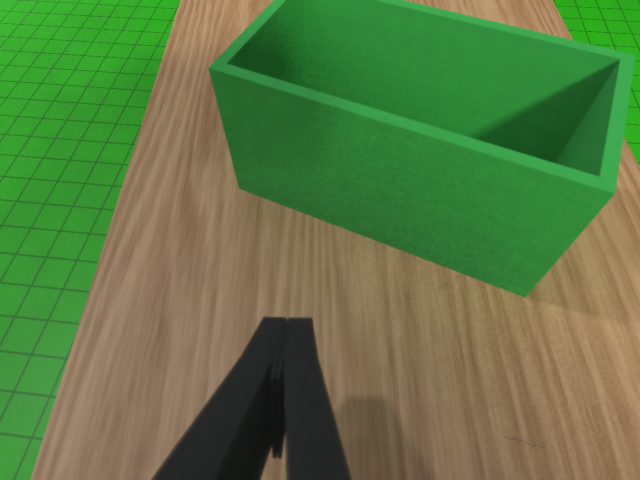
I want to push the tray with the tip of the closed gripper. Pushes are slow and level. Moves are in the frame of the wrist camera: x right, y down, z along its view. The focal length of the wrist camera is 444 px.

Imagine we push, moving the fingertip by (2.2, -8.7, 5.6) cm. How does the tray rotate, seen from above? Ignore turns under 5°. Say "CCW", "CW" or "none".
CW
